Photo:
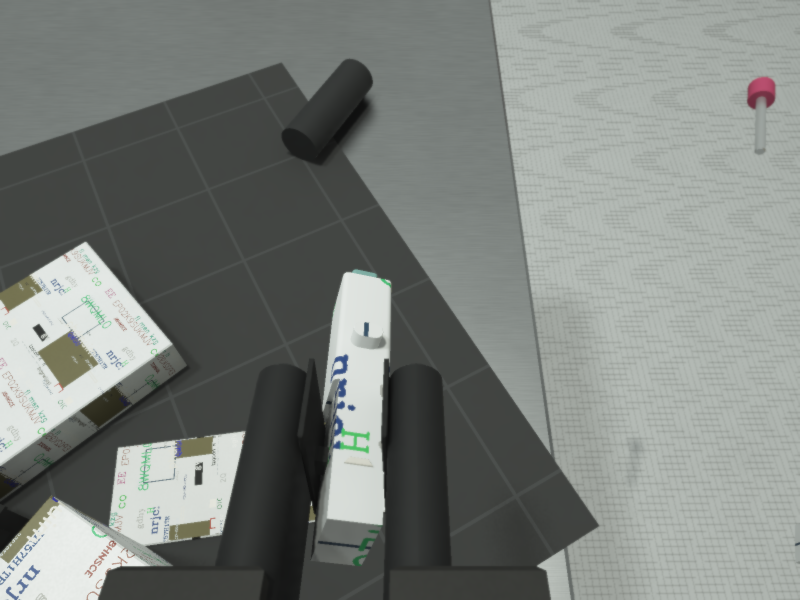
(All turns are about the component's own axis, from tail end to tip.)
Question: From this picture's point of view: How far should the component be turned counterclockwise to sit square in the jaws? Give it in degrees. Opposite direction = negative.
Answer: 15.6

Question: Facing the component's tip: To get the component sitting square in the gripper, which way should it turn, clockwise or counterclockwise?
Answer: clockwise

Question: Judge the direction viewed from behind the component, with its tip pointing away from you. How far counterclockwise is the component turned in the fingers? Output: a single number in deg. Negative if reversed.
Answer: -15.6

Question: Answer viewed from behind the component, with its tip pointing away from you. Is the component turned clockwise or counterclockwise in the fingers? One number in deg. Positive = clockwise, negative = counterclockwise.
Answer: 15.6
